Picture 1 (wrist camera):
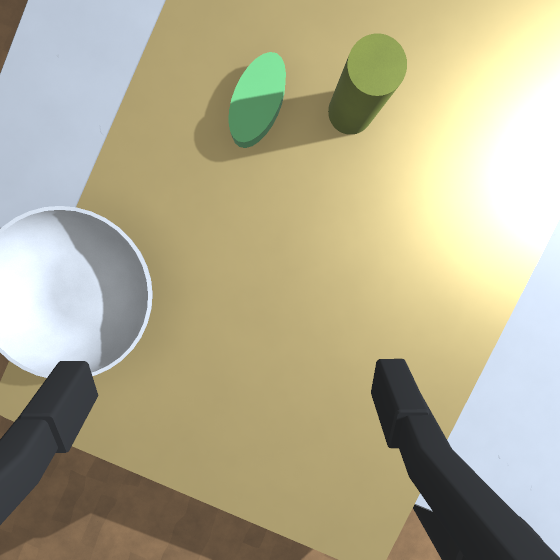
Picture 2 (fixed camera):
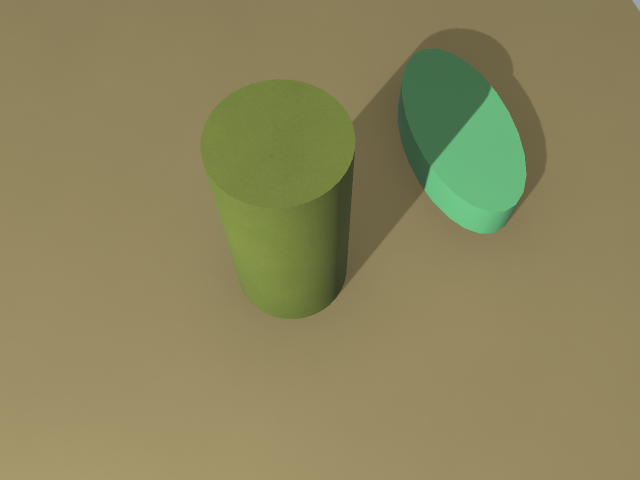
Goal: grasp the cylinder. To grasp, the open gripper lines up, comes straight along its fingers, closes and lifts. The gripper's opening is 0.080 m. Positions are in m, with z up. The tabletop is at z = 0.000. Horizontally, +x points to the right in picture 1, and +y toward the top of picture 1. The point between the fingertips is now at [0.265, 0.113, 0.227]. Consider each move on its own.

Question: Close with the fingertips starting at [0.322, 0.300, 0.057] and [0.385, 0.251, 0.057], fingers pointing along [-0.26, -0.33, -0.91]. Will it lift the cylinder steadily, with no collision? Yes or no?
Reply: Yes

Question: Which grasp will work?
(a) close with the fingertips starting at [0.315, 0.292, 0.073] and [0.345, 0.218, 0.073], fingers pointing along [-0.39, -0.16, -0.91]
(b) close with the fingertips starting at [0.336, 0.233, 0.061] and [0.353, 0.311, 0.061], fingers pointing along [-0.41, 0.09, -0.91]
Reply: (b)

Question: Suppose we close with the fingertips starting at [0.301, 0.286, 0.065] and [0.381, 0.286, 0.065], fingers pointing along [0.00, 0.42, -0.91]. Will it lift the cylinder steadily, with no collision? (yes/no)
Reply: yes

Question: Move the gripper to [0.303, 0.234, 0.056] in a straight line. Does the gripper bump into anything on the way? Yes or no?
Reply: No

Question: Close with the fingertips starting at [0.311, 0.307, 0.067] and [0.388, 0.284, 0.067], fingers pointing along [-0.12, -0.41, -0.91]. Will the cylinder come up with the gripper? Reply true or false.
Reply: false

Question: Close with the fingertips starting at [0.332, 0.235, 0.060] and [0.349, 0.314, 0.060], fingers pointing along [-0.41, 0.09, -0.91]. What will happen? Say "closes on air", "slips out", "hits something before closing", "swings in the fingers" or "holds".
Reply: holds
